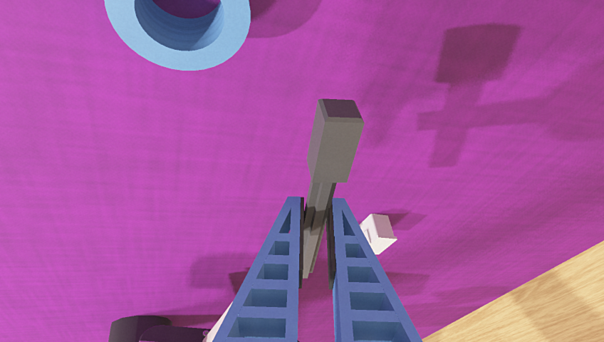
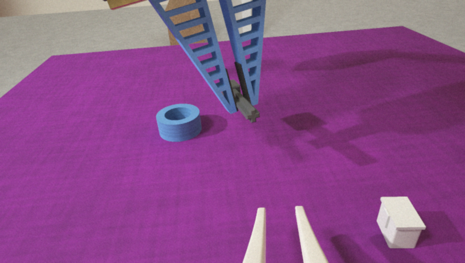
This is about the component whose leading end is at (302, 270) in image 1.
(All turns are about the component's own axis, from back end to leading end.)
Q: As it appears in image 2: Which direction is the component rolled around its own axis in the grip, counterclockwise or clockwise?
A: Clockwise
